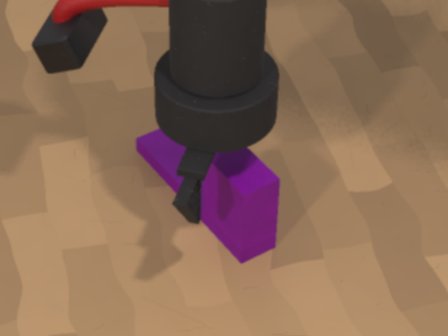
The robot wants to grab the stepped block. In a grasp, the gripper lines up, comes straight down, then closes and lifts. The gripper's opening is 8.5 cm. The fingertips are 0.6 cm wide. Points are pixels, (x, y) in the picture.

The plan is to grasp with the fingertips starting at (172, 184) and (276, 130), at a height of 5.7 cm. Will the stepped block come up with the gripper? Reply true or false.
true
